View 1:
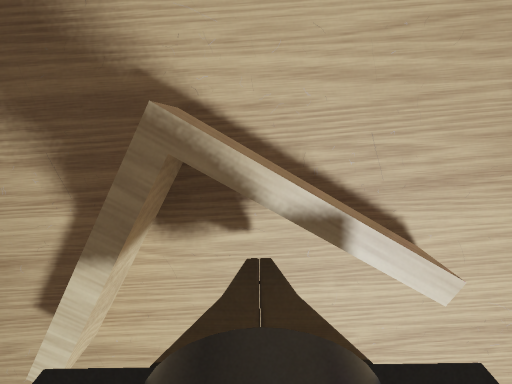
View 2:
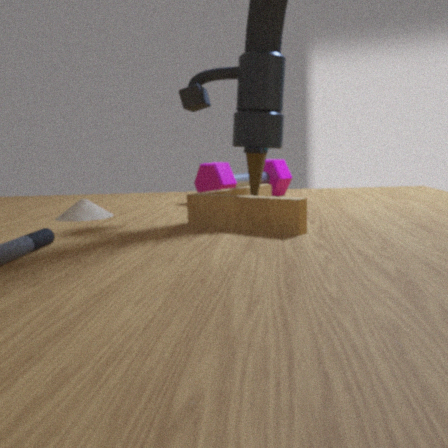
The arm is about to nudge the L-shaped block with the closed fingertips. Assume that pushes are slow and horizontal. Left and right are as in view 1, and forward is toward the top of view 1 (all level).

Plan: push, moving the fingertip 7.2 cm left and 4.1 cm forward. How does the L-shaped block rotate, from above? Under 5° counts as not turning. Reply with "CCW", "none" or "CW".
none

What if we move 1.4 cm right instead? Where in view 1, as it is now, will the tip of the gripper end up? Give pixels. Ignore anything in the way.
[287, 262]

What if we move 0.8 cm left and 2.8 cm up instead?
[237, 302]
